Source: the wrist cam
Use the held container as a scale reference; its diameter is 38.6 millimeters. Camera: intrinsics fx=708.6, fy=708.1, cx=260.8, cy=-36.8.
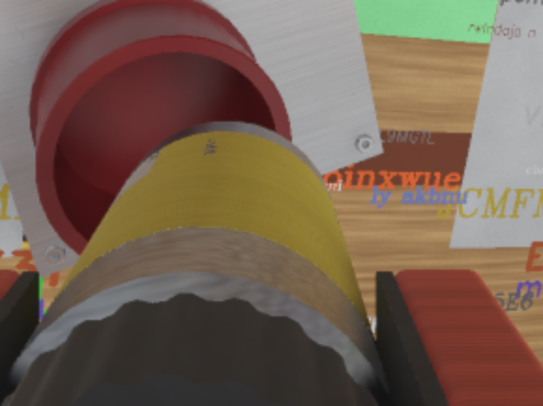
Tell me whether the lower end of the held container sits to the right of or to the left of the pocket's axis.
Right
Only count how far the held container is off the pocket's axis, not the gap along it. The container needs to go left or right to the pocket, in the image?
Left
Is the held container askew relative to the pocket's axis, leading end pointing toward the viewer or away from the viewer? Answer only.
Away
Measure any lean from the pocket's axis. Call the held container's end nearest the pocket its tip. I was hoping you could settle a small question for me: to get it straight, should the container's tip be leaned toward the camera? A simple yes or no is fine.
Yes
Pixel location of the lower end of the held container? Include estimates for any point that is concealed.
(226, 227)
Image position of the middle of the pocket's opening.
(170, 159)
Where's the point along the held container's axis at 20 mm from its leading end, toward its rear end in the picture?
(219, 278)
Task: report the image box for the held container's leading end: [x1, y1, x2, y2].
[129, 130, 323, 324]
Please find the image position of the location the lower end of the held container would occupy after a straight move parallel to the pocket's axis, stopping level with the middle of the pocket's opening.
(194, 155)
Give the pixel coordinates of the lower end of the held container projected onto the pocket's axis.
(197, 233)
